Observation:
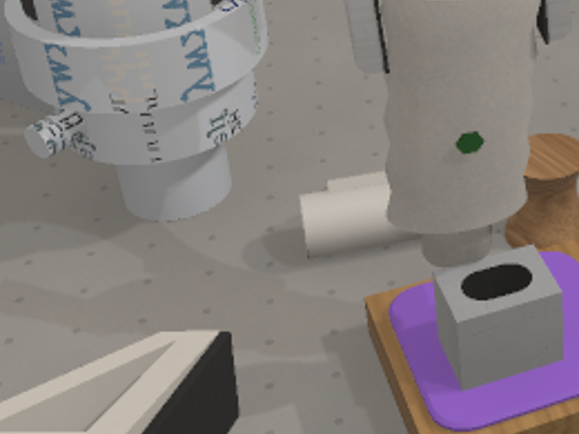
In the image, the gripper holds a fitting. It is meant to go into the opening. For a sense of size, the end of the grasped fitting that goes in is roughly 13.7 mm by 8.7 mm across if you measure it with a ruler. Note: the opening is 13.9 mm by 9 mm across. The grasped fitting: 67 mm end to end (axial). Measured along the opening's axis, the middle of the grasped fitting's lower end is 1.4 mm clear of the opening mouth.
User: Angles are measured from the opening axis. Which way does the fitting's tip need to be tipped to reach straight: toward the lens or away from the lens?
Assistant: Toward the lens, by 9.1°.

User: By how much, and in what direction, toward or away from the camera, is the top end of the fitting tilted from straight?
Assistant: 9.1° toward the camera

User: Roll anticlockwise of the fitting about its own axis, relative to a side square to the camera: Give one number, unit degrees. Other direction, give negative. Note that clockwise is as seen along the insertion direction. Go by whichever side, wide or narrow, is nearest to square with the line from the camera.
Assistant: 14.7

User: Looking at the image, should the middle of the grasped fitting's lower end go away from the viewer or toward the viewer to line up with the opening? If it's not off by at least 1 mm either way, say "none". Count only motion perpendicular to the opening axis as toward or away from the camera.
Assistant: toward

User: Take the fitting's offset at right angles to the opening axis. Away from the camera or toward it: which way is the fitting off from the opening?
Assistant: away

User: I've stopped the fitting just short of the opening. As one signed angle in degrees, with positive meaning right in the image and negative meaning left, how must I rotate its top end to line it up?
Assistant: -4.0°

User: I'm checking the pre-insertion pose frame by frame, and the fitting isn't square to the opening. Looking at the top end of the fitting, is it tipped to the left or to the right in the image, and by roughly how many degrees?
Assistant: To the right, about 4.0°

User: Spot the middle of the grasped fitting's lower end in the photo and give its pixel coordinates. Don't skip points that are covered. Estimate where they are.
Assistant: x=456, y=249

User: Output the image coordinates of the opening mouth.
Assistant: x=496, y=281

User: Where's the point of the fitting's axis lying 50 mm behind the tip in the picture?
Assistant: x=461, y=52

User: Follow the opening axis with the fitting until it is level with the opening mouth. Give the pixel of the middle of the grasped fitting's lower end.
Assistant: x=457, y=255

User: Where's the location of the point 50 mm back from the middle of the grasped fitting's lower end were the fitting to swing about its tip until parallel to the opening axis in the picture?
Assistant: x=439, y=28
